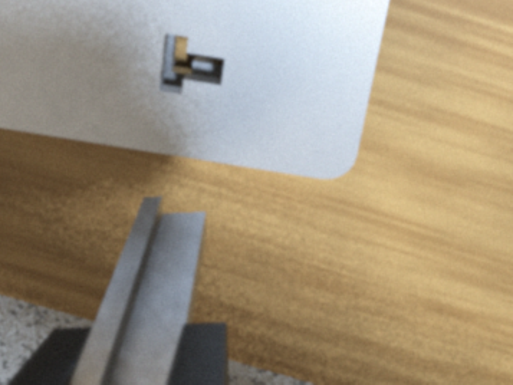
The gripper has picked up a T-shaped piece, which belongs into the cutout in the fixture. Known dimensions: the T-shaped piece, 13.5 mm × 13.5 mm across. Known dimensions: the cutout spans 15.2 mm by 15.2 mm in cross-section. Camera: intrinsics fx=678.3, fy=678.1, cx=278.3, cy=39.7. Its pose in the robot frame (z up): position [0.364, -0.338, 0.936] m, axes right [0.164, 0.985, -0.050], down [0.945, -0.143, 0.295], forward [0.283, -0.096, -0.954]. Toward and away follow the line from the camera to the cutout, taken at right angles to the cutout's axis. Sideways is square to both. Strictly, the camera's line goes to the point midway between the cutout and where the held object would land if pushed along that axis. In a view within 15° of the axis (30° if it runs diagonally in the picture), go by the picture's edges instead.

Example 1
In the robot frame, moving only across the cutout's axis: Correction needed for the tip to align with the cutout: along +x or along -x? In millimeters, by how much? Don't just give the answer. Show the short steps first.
Move right ≈ -10.6 mm, along [0.53, 0.85, 0.00]
Move farther from the camera ≈ -26.6 mm, along [0.85, -0.53, 0.00]
x: -10.6 × 0.53 + -26.6 × 0.85 = -28.2 mm
Answer: 28.2 mm -x

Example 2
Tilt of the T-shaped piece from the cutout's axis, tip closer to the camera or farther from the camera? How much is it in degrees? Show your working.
Tip at (176, 223)
30 mm back along its center line: (155, 302)
If it were straight, that would be at (143, 315)
The difference has a component of 15.0 px closer to the camera
At about 4.57 px/mm, that's 15.0 / 4.57 = 3.3 mm
Its rear end leans asin(3.3 / 30) = 6° that way, so its tip points farther from the camera
Answer: 6° farther

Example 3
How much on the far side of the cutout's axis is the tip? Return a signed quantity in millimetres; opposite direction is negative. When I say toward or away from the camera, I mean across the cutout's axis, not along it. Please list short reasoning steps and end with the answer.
Tip at (176, 223), cutout at (192, 67)
Gap along the axis ≈ 24.5 mm
Pushed straight in, it lands at (194, 171)
Its miss has a component of 95.8 px farther from the camera
Scale that way ≈ 3.61 px/mm
Offset = 95.8 / 3.61 = 26.5 mm
Answer: 26.5

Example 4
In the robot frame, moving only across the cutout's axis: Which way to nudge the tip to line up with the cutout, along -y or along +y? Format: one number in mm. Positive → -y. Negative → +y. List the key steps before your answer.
Move right ≈ -10.6 mm, along [0.53, 0.85, 0.00]
Move farther from the camera ≈ -26.6 mm, along [0.85, -0.53, 0.00]
y: -10.6 × 0.85 + -26.6 × -0.53 = 5.1 mm
Answer: -5.1

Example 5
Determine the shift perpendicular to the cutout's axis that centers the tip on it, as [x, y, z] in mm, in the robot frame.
[-28.1, 5.3, 0.0]

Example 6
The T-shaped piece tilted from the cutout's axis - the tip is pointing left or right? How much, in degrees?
2° left

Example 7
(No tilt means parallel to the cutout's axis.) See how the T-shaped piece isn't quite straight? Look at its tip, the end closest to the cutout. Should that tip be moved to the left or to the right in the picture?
Right

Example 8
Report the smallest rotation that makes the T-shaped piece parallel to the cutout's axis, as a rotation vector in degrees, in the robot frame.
[5, 4, 0]

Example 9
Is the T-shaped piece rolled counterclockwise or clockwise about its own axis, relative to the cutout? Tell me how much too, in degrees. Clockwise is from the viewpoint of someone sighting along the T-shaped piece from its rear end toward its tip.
10° counterclockwise
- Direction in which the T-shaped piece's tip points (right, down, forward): [-0.02, -0.21, 0.98]
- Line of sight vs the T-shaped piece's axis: 28°
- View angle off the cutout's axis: 22°
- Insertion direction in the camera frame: [0.05, -0.29, 0.95]
